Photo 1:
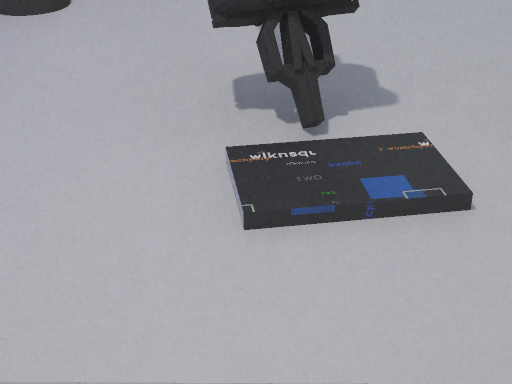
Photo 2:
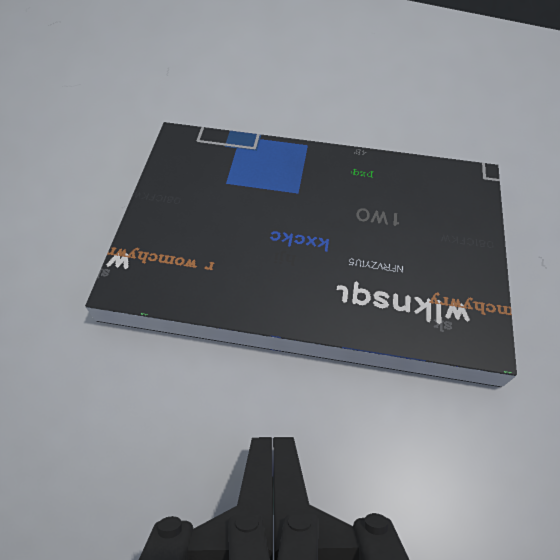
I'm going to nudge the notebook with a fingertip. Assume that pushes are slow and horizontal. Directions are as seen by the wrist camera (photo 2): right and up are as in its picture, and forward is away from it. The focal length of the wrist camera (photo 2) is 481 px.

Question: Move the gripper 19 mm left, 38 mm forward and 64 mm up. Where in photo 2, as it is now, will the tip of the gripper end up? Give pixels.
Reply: [221, 248]

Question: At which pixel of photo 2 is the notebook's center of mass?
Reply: [311, 237]

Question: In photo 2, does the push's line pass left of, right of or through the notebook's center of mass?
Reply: Left of it

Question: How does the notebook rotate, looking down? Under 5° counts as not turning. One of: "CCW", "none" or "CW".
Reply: CW

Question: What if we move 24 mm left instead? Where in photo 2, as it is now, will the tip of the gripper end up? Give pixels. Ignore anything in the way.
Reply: [187, 464]
